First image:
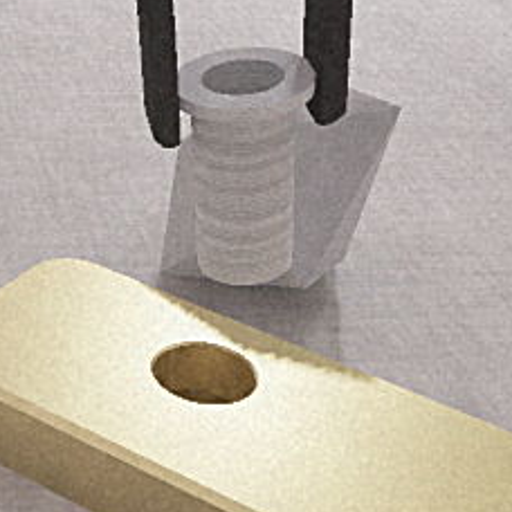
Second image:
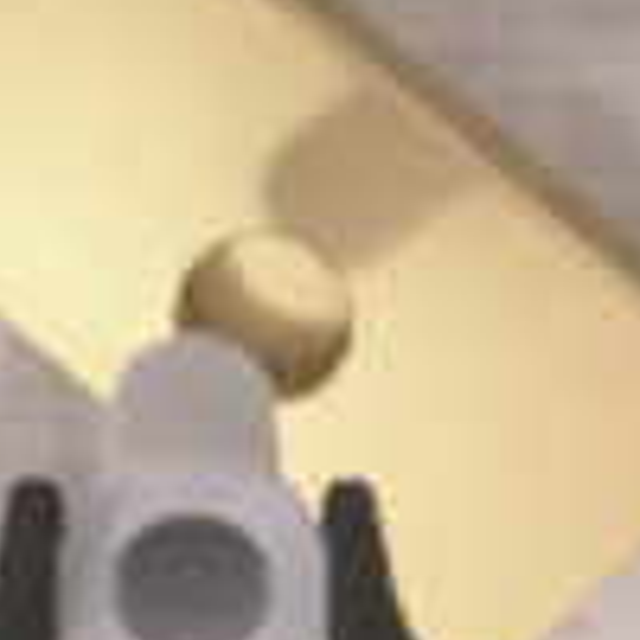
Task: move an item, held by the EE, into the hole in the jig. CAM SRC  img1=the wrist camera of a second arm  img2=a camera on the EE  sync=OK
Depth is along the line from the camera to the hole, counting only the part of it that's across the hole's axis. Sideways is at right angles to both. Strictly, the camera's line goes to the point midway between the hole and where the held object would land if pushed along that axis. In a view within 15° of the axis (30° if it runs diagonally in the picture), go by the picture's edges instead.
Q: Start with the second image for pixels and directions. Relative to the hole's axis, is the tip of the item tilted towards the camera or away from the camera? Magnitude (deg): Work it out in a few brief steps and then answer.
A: Tip at [191, 411]
30 mm back along its center line: [191, 584]
If it were straight, that would be at [112, 592]
The difference has a component of 35.3 px towards the camera
At about 11.9 px/mm, that's 35.3 / 11.9 = 3.0 mm
Its tail end leans asin(3.0 / 30) = 6° that way, so its tip points away from the camera
Answer: away, 6°

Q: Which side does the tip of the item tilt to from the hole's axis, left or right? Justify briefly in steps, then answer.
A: Tip at [191, 411]
30 mm back along its center line: [191, 584]
If it were straight, that would be at [112, 592]
The difference has a component of 69.8 px right
At about 13.82 px/mm, that's 69.8 / 13.82 = 5.1 mm
Its tail end leans asin(5.1 / 30) = 10° that way, so its tip points left
Answer: left

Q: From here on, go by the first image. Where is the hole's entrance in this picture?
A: [204, 371]

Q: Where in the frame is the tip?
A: [244, 258]

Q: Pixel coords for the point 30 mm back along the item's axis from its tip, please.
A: [242, 80]

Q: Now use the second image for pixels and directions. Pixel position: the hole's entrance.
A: [262, 321]

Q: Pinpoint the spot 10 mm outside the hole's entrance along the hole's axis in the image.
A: [246, 362]

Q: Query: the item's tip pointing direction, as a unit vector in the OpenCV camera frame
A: [0.00, -0.22, 0.97]

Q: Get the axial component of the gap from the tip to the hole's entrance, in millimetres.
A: 23.1 mm

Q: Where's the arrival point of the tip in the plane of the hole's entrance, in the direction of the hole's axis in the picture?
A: [235, 311]

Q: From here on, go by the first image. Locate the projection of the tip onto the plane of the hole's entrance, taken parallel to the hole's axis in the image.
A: [221, 375]

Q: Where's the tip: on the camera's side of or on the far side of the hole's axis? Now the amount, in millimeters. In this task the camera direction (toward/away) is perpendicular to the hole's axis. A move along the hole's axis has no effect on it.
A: 0.0 mm
